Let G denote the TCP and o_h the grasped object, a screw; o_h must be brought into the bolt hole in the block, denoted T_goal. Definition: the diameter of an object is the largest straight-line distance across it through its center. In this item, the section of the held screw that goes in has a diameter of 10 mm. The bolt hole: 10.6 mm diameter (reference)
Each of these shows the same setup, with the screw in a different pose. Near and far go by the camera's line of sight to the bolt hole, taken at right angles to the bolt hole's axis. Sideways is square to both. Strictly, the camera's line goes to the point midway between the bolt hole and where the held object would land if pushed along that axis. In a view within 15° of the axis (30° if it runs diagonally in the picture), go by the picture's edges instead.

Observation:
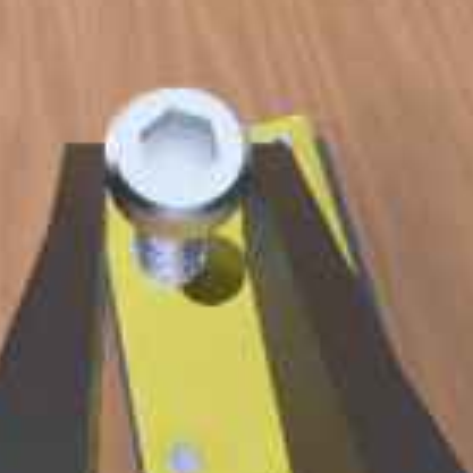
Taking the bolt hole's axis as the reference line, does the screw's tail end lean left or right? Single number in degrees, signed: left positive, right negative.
-10

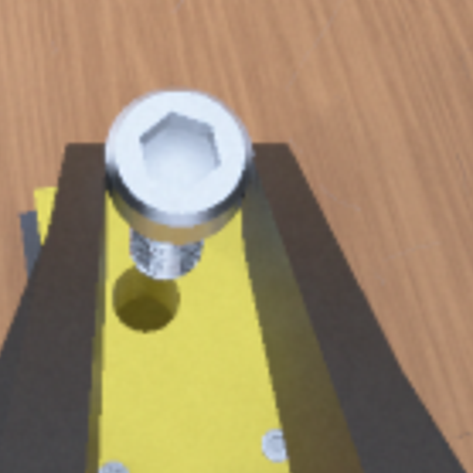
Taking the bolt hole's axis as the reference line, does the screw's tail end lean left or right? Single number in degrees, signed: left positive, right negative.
-1

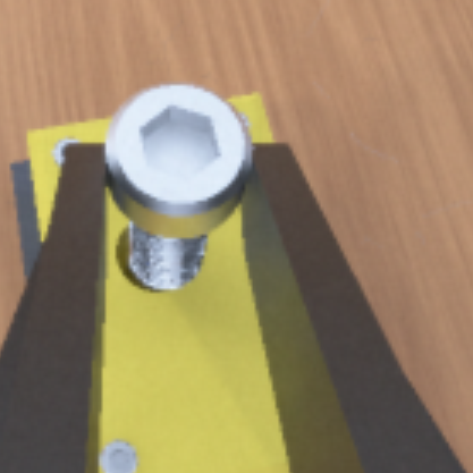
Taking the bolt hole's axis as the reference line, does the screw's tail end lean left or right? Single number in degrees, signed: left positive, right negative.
-1

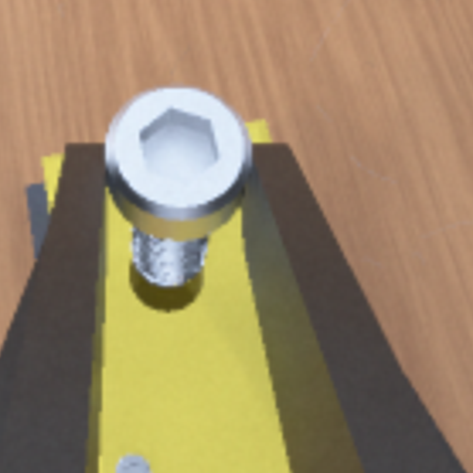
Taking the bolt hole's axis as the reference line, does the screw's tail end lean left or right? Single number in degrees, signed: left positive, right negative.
0

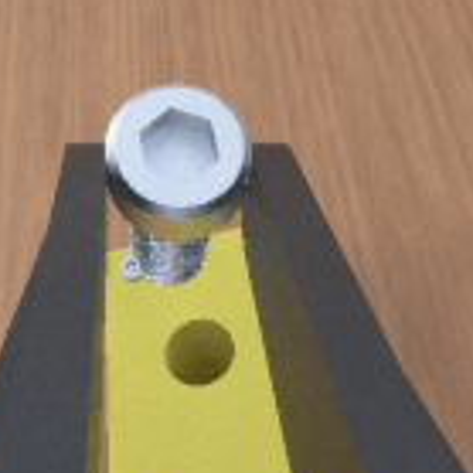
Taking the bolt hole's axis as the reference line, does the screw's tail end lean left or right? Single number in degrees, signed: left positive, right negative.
-9

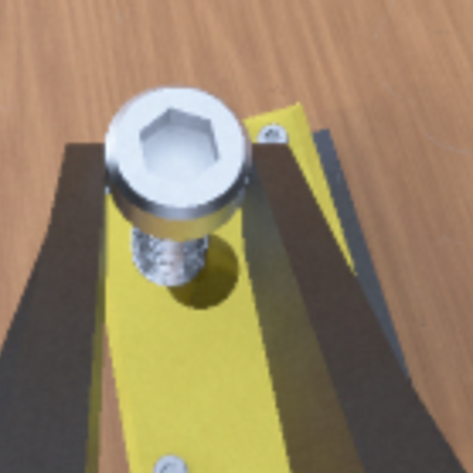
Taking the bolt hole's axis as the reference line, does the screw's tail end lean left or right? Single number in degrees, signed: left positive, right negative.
-12

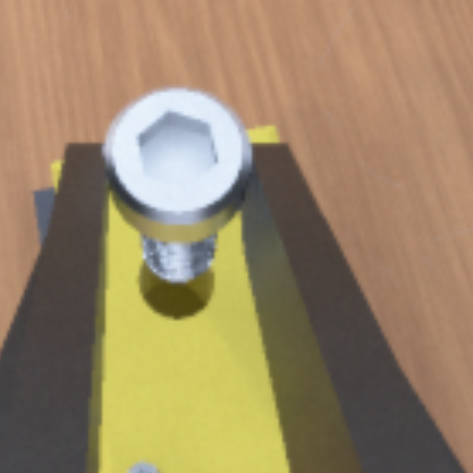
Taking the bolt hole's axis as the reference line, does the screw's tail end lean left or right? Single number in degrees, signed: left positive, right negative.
+2

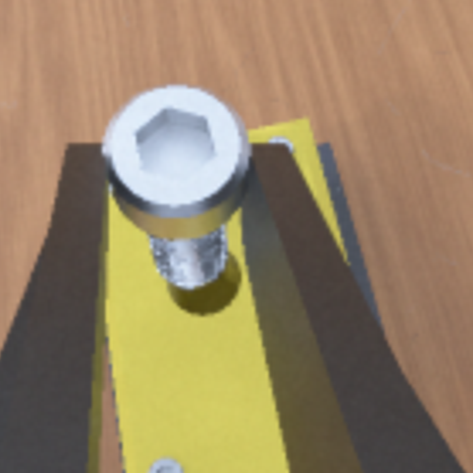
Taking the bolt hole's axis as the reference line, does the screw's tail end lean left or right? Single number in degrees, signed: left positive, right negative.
-5
